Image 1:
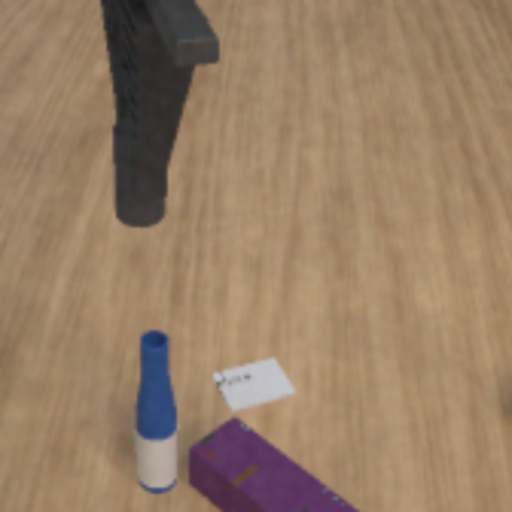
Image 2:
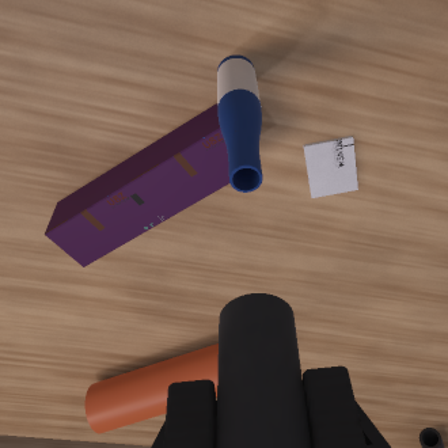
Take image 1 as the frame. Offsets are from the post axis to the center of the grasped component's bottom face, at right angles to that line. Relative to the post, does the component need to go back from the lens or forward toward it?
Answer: Back from the lens, 1.3 mm.
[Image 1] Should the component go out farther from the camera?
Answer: Yes
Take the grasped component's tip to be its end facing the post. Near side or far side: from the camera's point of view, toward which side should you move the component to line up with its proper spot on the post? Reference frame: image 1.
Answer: Far side
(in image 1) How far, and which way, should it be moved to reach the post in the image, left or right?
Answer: 3.9 mm right
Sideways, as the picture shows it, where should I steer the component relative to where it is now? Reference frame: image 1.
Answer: Further right
